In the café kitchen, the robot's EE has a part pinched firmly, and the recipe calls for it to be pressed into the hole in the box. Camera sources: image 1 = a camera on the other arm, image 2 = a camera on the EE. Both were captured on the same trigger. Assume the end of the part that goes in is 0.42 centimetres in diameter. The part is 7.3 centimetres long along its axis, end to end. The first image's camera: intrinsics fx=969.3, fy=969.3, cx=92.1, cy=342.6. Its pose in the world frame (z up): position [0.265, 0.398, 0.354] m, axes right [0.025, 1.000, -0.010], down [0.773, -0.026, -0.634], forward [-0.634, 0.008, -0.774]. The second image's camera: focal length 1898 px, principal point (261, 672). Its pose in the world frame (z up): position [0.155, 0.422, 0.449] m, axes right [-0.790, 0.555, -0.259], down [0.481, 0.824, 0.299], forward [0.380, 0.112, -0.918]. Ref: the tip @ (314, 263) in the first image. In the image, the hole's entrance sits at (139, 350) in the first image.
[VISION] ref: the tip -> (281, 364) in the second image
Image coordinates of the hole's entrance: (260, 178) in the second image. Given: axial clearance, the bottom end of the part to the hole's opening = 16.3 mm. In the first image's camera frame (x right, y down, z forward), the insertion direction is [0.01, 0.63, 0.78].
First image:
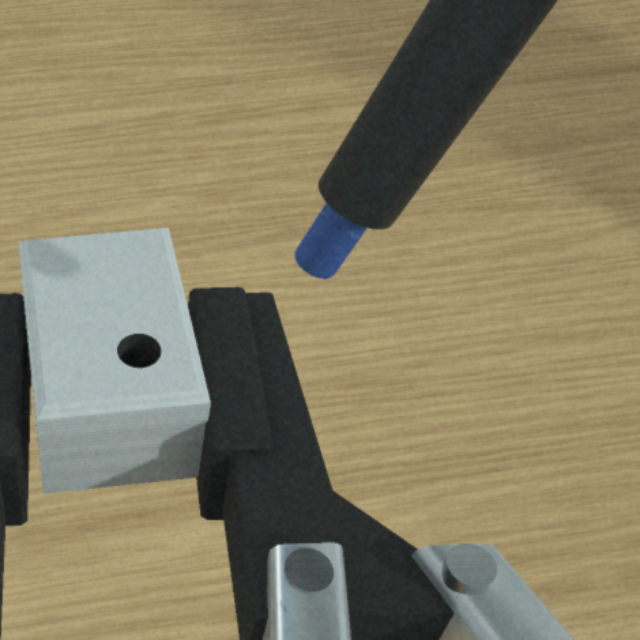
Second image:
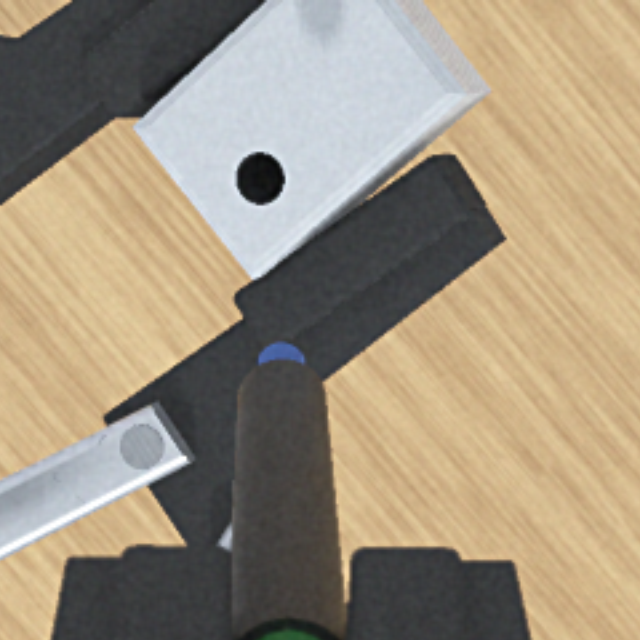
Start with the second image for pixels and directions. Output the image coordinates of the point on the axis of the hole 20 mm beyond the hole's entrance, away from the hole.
(197, 193)

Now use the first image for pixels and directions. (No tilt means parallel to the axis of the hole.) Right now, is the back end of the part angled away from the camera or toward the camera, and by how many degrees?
Away from the camera, 9 degrees

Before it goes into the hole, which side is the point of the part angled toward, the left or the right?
It's angled toward the left.

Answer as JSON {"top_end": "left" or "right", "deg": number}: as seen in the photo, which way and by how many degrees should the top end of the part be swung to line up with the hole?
{"top_end": "left", "deg": 18}

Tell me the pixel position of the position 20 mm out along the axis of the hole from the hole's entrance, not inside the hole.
(145, 214)

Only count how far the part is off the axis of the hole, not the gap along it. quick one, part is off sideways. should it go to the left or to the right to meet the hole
to the left

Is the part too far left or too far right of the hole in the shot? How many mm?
Right, 16 mm

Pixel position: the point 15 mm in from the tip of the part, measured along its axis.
(402, 132)

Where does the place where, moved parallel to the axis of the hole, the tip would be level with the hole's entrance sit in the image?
(288, 370)

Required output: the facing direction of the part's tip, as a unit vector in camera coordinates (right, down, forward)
[-0.33, 0.66, 0.68]

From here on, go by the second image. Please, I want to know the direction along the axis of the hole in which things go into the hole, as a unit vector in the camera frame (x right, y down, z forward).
[0.26, -0.30, 0.92]

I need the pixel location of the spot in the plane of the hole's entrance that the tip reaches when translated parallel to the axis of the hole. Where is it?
(324, 338)

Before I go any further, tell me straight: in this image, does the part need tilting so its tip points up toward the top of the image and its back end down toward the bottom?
No

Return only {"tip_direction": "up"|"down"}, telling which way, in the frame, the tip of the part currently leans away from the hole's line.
{"tip_direction": "up"}
